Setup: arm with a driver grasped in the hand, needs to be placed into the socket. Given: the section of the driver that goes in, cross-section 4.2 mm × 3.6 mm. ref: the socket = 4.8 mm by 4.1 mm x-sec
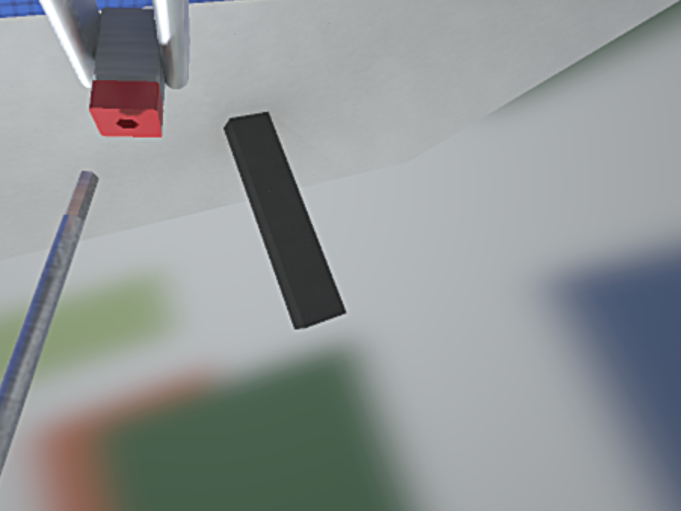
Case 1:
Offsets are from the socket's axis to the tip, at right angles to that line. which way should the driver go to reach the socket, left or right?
right
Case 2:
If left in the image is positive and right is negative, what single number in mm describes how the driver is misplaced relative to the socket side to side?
+6.3 mm
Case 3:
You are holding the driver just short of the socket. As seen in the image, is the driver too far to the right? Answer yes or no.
No
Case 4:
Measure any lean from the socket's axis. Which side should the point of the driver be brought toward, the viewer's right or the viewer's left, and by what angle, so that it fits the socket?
The viewer's left, 10°
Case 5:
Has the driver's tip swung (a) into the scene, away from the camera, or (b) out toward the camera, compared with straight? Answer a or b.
a
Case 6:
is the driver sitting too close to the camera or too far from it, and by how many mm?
too far from the camera, 3.2 mm
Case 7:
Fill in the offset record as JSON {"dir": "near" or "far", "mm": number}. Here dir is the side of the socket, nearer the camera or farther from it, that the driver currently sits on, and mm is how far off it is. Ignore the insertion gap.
{"dir": "far", "mm": 3.2}
